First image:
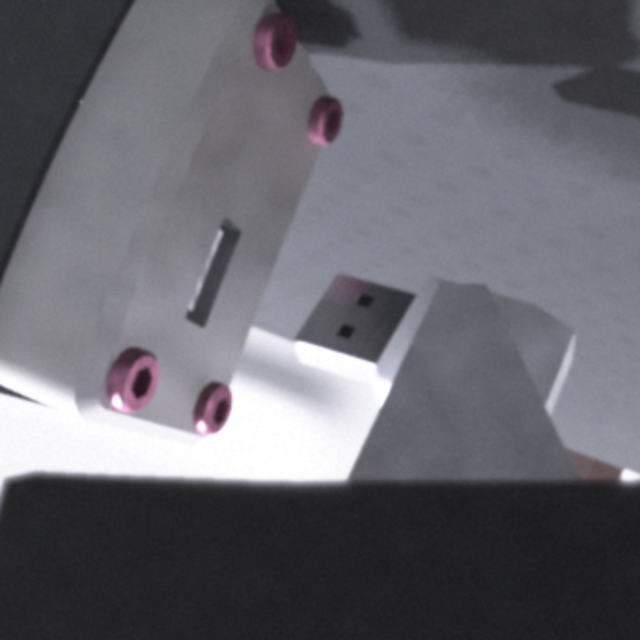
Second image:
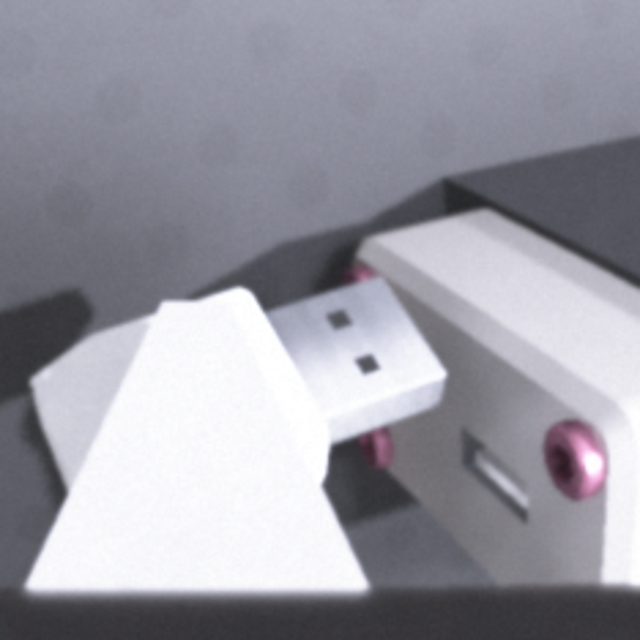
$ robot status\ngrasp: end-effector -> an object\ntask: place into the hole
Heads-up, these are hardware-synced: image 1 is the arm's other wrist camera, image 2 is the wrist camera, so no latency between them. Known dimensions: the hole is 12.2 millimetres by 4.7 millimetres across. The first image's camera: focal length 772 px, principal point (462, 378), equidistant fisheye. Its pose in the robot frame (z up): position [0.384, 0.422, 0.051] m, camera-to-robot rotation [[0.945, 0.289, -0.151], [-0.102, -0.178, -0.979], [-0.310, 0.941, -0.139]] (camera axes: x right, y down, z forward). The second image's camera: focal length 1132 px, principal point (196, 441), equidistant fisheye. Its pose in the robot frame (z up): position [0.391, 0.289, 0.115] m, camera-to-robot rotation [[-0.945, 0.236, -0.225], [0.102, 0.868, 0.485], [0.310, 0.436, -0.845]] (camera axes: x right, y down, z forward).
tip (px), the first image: (318, 316)
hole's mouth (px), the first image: (214, 273)
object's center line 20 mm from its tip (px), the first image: (464, 359)
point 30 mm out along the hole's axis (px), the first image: (465, 344)
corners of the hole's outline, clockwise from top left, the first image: (225, 216), (242, 231), (204, 329), (184, 318)
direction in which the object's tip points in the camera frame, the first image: [-0.93, -0.28, 0.24]
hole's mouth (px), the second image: (493, 474)
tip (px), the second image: (410, 338)
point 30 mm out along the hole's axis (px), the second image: (193, 573)
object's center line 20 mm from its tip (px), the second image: (193, 412)
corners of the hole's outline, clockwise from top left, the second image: (460, 425), (528, 483), (527, 526), (462, 466)
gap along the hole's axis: 7.3 mm
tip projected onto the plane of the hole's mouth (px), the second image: (482, 318)
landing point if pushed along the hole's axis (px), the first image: (270, 302)
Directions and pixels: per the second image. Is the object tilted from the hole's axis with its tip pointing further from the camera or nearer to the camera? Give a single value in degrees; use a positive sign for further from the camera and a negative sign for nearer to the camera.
-0.9
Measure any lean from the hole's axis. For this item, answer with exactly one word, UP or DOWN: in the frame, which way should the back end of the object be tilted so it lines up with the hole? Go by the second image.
UP
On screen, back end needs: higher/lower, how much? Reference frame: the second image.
Higher, 2.5°
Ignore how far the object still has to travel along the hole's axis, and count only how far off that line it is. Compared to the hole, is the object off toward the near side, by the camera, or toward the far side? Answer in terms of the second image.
Toward the near side, 7.4 mm.
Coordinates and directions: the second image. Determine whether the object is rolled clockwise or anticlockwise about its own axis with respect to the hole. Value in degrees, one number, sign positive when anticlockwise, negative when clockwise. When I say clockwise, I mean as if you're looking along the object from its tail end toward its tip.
-25.7
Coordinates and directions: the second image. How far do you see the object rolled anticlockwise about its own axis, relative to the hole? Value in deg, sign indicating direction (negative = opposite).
-25.7
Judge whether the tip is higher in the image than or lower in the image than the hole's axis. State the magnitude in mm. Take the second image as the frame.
13.9 mm higher
